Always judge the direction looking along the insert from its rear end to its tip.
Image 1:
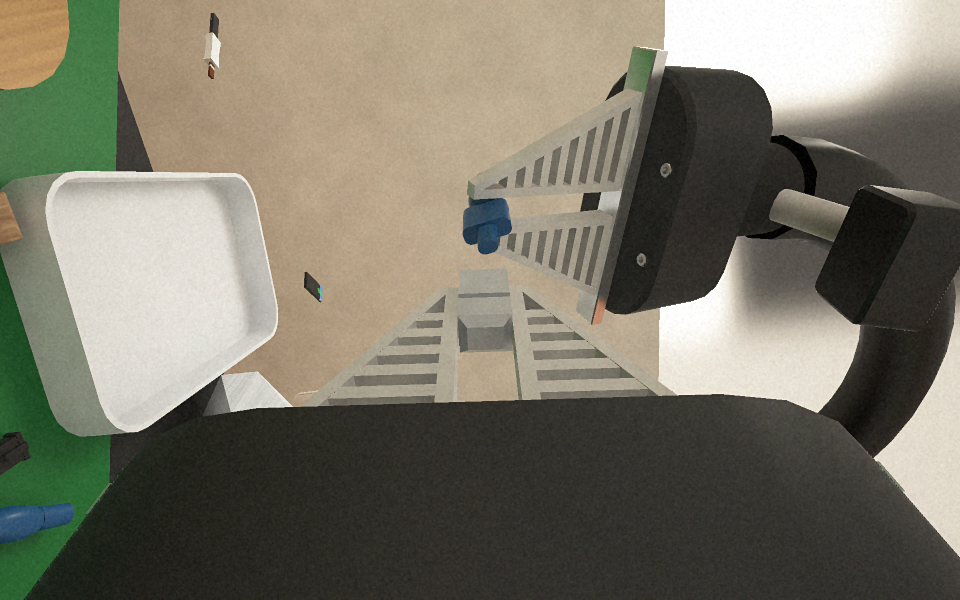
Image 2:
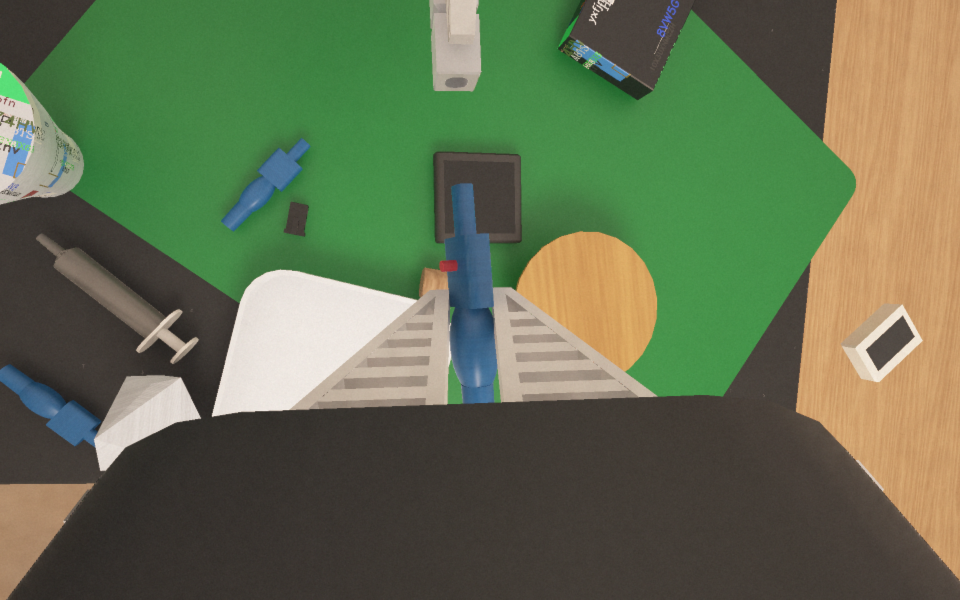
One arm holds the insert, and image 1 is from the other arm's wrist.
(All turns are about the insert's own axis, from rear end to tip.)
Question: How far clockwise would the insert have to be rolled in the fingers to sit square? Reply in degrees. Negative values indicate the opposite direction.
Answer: -23
